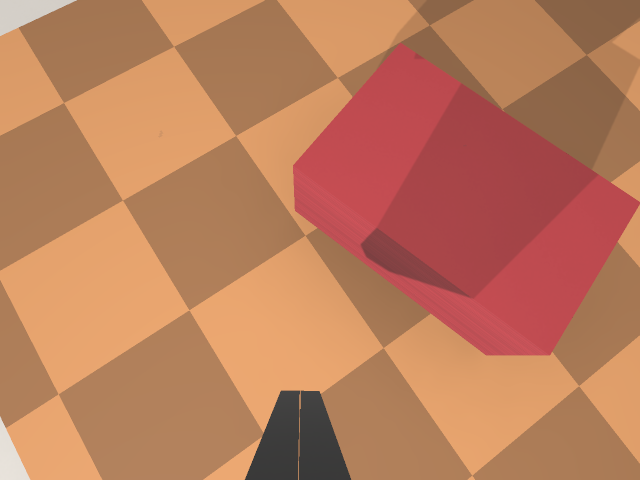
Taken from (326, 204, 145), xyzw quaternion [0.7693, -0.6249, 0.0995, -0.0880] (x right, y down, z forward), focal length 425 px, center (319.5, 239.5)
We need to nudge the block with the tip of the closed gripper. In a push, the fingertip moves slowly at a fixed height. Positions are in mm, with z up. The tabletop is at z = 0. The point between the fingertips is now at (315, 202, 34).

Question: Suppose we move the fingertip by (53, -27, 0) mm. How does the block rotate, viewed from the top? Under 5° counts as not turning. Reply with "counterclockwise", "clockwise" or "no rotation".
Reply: no rotation

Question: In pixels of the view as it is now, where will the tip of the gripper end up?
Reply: (435, 225)

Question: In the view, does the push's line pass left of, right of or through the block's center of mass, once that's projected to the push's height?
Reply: Through it

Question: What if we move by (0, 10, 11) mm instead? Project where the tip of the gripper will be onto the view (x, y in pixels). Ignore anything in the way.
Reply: (256, 399)
